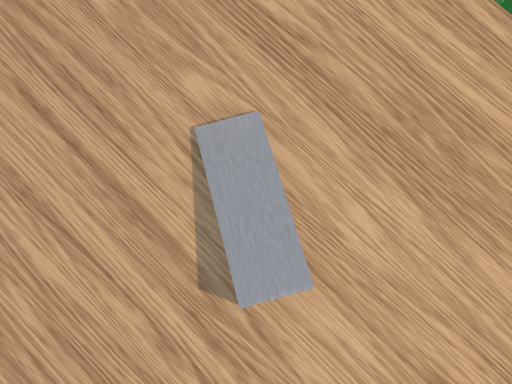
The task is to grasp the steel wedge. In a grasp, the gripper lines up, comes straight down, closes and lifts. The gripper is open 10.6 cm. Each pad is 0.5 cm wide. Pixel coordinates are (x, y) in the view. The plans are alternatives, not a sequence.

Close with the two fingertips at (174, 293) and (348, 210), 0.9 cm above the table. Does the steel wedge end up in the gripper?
Yes.

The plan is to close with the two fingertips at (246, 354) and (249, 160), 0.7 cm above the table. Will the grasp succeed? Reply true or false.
false

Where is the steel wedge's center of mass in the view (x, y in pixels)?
(256, 227)

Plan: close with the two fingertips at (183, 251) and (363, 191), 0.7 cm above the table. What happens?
It's held firmly, and lifts cleanly.

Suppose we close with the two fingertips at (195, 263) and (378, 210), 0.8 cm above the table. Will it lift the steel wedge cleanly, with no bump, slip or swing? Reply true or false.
true

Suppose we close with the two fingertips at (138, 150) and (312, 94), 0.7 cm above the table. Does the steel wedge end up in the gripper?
No

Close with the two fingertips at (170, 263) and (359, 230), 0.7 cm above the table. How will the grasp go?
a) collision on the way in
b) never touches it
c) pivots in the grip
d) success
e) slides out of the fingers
d

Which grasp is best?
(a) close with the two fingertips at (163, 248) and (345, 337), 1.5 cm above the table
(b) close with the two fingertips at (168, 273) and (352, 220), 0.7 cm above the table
(b)

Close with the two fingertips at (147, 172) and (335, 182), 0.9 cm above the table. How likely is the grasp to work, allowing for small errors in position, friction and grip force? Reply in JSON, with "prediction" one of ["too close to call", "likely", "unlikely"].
{"prediction": "too close to call"}

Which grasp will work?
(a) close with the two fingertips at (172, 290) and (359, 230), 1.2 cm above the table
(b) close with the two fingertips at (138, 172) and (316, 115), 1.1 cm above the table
(a)
